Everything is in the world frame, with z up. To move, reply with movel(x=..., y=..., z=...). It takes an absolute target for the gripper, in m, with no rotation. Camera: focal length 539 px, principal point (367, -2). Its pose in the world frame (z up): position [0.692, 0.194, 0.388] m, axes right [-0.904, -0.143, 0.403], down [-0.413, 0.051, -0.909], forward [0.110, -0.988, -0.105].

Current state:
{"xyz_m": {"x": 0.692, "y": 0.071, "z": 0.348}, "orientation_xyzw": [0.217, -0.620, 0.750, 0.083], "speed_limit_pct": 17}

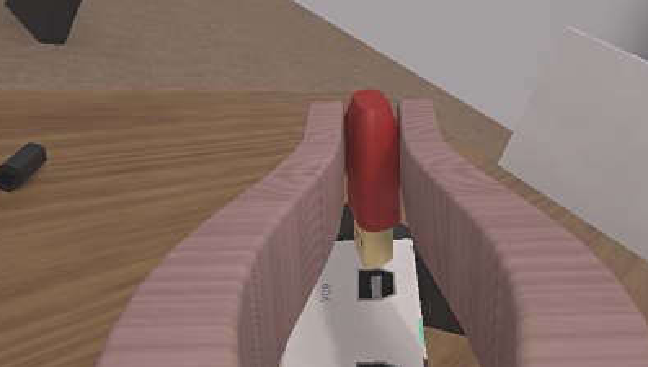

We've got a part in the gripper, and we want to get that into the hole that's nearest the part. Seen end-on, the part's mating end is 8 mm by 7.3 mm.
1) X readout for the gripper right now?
0.692 m
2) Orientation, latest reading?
[0.217, -0.620, 0.750, 0.083]
